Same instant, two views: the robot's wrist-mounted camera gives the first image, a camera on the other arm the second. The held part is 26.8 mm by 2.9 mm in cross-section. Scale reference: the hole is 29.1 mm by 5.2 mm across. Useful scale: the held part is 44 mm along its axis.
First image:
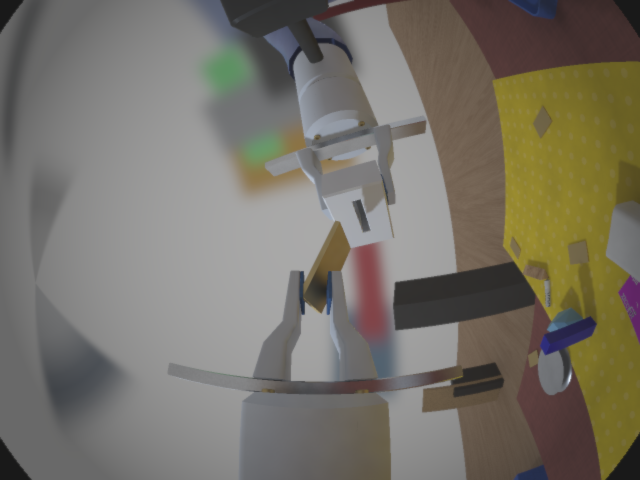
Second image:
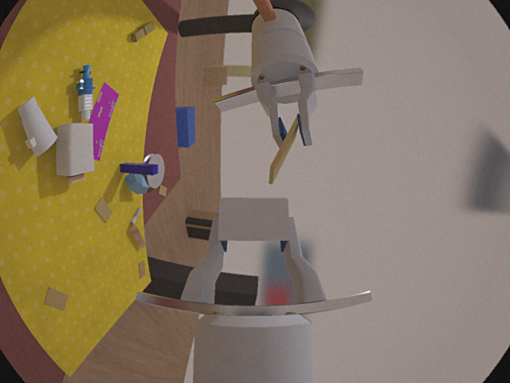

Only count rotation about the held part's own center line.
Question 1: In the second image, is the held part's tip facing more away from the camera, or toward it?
toward
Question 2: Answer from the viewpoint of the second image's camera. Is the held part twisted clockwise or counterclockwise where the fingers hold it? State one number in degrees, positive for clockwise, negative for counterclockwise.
+21
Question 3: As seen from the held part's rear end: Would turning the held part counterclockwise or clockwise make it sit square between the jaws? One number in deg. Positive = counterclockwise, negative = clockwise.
-21
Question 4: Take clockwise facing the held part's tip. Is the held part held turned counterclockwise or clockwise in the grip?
clockwise
